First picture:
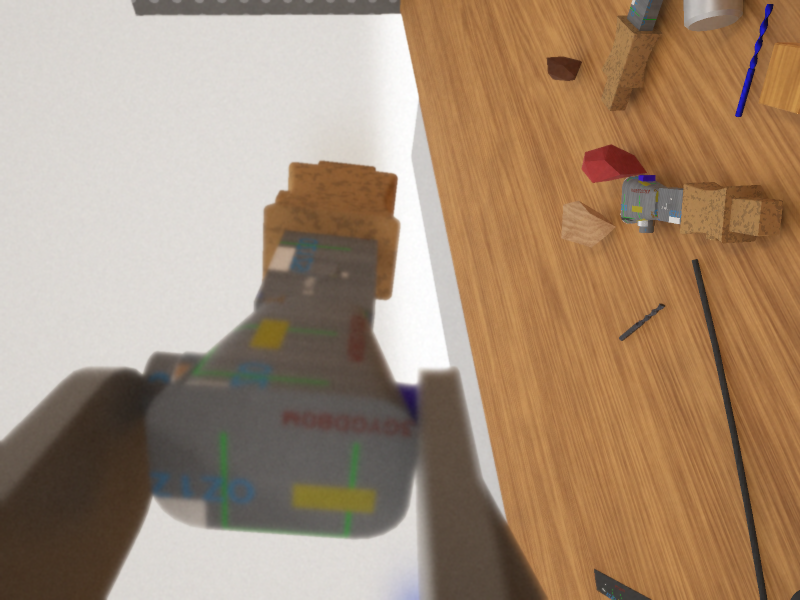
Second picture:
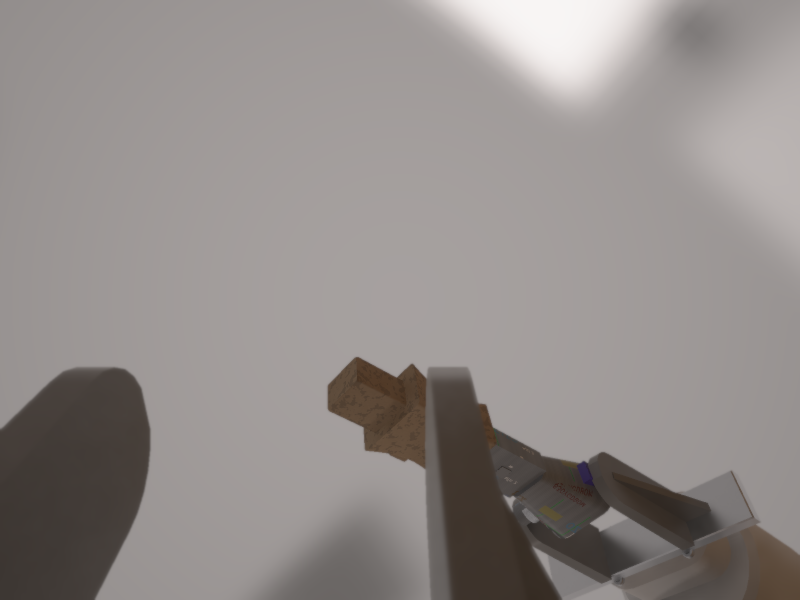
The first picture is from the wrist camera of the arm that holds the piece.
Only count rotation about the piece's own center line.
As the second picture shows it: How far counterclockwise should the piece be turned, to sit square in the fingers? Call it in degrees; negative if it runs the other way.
-7
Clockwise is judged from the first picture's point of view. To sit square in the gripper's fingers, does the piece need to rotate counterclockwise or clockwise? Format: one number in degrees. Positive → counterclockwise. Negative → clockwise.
7
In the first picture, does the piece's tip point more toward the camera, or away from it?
Away
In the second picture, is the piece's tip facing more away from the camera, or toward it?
Toward
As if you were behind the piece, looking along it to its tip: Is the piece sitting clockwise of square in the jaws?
Yes
